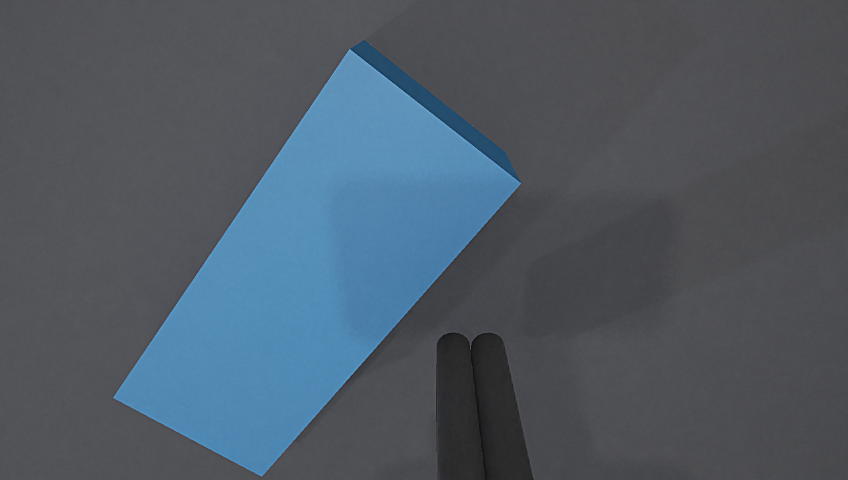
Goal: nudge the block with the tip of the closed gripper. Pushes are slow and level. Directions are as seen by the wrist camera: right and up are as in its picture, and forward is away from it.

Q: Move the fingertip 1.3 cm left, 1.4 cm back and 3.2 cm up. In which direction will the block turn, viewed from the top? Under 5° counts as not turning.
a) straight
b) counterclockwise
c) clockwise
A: b

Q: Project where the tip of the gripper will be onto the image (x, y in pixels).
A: (405, 211)

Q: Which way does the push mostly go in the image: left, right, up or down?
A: up

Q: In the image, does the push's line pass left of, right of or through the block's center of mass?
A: Right of it
